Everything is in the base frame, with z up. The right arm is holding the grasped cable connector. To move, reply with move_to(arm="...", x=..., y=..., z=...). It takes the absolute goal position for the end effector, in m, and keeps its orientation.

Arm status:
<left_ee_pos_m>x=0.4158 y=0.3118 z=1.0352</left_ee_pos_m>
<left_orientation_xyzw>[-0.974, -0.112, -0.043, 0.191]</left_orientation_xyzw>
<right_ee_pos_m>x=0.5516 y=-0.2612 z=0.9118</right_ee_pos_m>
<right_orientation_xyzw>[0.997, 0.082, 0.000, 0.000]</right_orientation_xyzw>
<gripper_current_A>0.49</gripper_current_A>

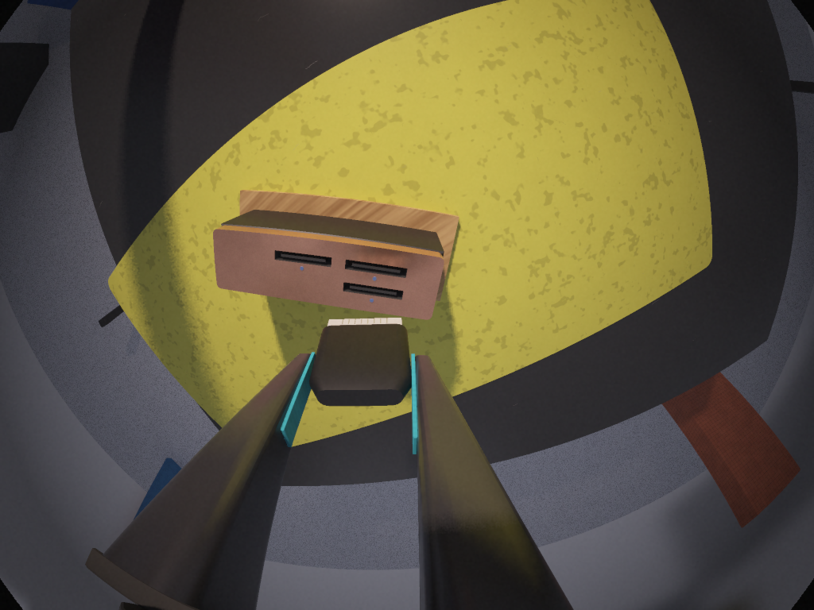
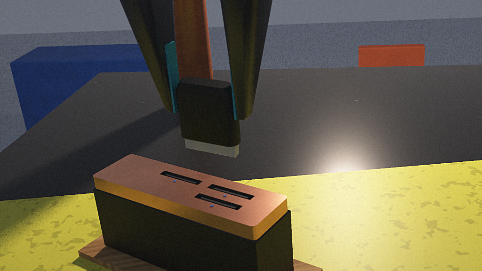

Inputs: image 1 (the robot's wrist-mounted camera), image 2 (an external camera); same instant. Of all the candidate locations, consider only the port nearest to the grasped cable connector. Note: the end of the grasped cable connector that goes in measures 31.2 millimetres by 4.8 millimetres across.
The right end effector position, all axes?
x=0.5516 y=-0.2612 z=0.9118
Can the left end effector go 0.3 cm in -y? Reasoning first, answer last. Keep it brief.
Now at x=0.4158 y=0.3118 z=1.0352
Move by x=0.0000 y=-0.0030 z=0.0000
x: 0.4158 + 0.0000 = 0.4158
y: 0.3118 - 0.0030 = 0.3088
z: 1.0352 + 0.0000 = 1.0352
=> move_to(arm="left", x=0.4158, y=0.3088, z=1.0352)
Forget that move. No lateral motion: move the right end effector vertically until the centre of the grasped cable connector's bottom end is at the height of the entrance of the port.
move_to(arm="right", x=0.5516, y=-0.2612, z=0.8790)
